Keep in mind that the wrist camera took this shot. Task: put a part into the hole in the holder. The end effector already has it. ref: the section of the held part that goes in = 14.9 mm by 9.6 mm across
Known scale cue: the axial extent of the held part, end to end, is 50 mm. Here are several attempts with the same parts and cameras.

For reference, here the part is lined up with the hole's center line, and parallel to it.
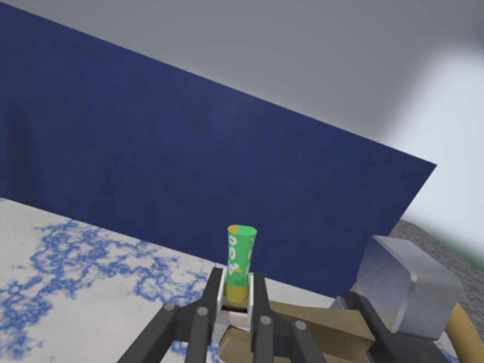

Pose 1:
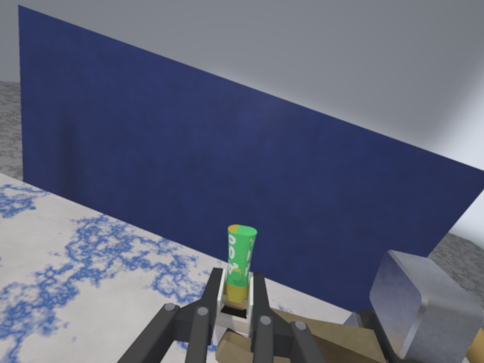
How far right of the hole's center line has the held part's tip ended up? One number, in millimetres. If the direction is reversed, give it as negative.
0

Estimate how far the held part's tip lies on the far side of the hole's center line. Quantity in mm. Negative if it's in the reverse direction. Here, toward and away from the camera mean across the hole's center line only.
0

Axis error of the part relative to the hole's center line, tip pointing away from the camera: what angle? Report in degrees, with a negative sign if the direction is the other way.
0
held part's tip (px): (234, 304)
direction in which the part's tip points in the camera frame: [-0.07, 0.95, 0.30]

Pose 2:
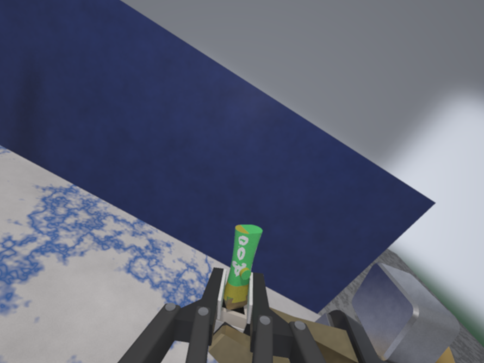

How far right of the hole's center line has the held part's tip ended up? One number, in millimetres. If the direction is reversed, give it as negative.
1

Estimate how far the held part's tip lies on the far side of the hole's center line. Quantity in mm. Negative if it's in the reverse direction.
-2

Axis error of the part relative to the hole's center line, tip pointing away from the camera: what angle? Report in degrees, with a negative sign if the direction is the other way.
-2
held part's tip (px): (233, 305)
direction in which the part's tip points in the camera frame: [-0.17, 0.95, 0.25]

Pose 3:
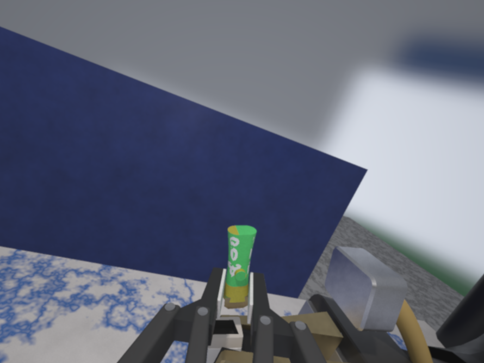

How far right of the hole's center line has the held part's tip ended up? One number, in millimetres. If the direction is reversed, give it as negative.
5

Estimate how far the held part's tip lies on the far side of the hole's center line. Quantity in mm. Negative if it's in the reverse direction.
-2

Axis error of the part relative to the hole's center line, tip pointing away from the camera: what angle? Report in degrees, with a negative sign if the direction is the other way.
2
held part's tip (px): (234, 304)
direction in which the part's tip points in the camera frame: [-0.07, 0.95, 0.30]

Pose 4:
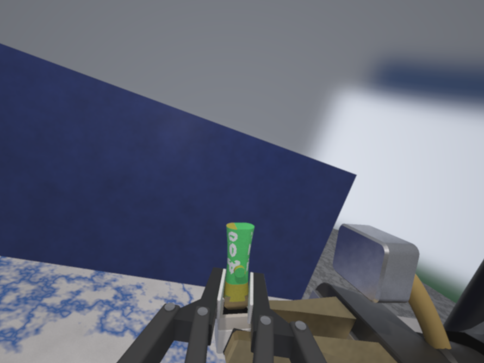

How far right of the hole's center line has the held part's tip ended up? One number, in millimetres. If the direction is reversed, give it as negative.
0

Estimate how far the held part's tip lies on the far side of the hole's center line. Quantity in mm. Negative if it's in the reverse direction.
0

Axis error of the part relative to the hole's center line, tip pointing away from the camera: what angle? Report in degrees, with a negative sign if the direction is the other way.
0
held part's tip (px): (235, 305)
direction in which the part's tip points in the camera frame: [-0.05, 0.98, 0.19]
